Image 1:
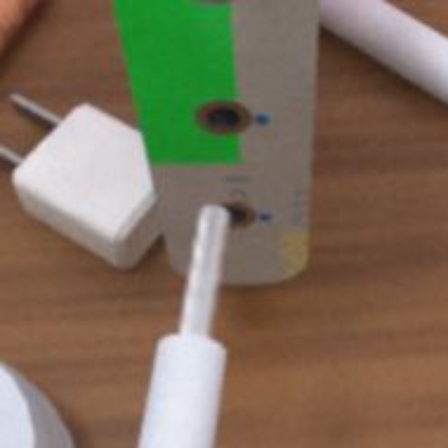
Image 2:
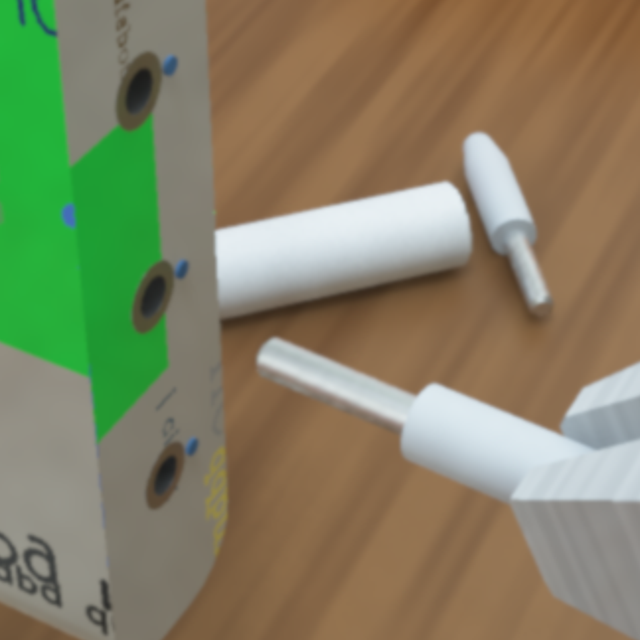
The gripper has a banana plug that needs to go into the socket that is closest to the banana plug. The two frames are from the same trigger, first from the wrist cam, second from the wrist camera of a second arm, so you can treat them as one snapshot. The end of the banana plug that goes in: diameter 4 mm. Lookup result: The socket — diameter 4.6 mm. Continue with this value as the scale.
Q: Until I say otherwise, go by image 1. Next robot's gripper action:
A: Tilt the banana plug's back end 5.1 degrees right, pivoting on its tip. Shift the banana plug 1.7 mm toward the camera. Then guide it straight in.
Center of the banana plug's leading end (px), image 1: [215, 211]
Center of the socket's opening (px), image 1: [223, 117]
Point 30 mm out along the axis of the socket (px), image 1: [210, 335]
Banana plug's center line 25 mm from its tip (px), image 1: [181, 413]
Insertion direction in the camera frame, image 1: [0.00, -0.78, 0.63]
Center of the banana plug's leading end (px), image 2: [264, 355]
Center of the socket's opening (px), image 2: [152, 296]
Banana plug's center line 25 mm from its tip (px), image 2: [487, 449]
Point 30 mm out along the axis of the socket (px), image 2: [421, 396]
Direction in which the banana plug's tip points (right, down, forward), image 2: [-0.82, -0.29, 0.50]
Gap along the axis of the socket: 13.3 mm
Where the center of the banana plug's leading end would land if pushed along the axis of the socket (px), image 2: [151, 312]
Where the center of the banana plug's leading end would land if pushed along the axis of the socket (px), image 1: [220, 125]
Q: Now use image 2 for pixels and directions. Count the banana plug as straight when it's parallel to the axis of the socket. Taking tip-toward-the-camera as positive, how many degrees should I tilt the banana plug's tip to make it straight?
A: 4.9 degrees
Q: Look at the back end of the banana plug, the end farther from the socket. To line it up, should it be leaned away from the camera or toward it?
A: Away
